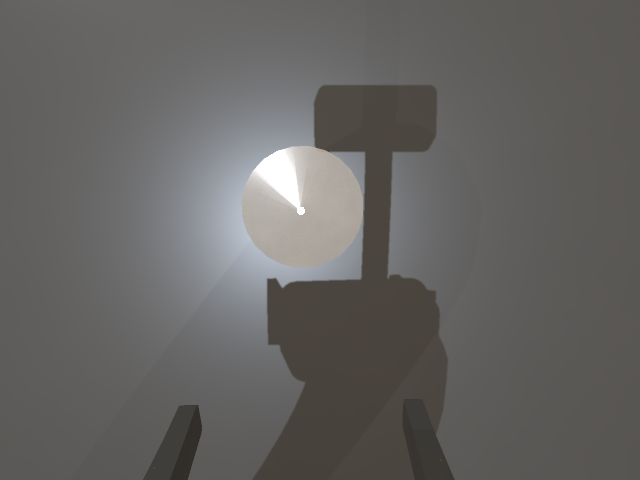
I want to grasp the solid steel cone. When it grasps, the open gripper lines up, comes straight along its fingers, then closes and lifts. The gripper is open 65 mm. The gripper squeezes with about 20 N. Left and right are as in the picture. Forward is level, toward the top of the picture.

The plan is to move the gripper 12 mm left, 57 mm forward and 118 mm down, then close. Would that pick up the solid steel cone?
No
